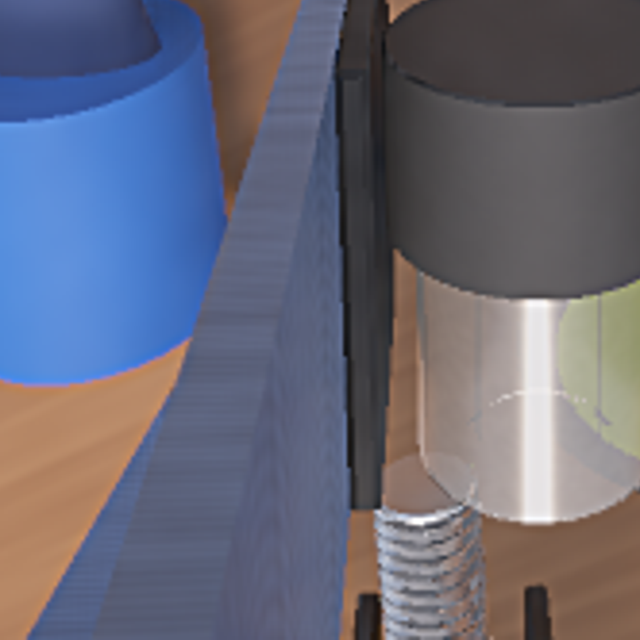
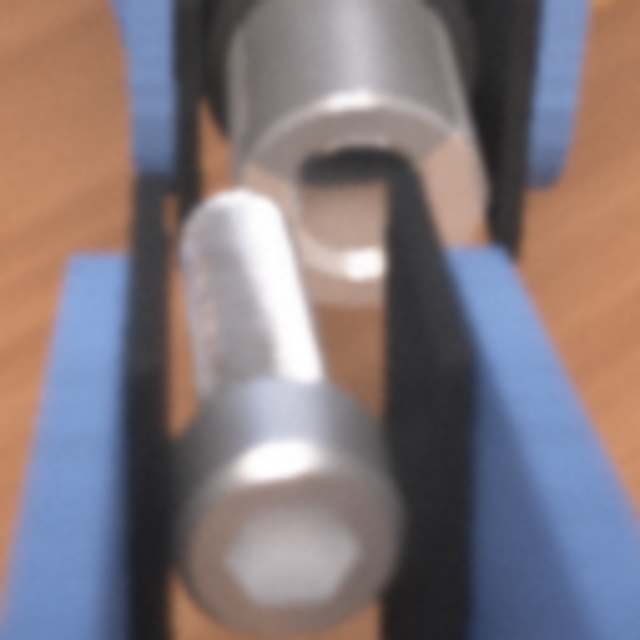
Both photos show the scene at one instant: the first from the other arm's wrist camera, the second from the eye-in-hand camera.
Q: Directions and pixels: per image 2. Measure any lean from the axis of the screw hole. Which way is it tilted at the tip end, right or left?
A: left
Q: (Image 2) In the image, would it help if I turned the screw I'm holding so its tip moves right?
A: Yes
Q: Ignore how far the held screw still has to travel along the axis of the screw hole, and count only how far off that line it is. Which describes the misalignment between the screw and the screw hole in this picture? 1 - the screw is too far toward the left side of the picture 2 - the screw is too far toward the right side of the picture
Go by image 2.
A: 1
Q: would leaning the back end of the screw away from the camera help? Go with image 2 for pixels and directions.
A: yes
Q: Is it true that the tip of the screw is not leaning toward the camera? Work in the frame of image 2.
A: Yes
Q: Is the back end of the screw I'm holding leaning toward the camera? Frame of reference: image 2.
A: Yes.
